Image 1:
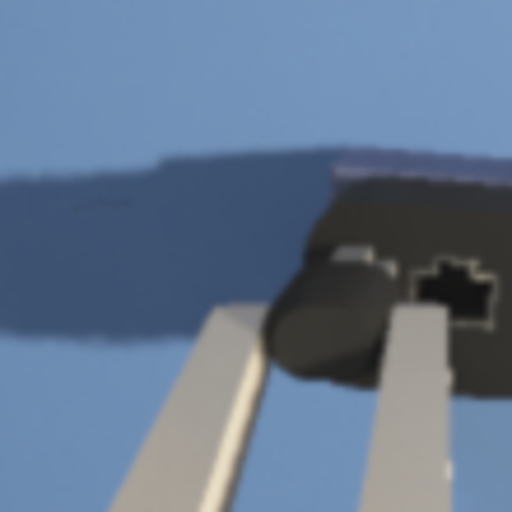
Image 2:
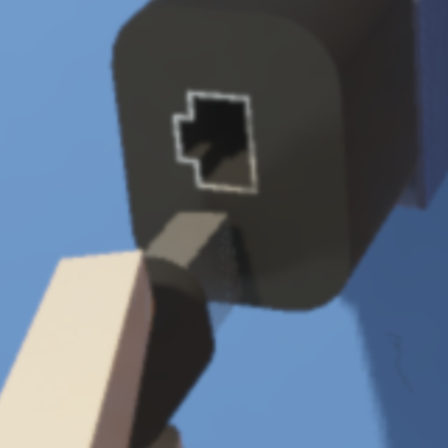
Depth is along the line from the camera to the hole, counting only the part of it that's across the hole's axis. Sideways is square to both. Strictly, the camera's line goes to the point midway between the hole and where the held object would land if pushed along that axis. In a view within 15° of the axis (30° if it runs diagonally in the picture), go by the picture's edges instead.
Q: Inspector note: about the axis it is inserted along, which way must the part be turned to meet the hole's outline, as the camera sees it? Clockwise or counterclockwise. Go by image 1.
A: clockwise
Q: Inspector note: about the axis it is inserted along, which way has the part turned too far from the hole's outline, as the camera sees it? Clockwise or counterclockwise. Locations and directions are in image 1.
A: counterclockwise
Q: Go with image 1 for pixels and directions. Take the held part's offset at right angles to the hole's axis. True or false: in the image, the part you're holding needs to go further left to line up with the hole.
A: False
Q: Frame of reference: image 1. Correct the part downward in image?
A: Yes
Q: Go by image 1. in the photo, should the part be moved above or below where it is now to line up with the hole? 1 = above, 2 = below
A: 2
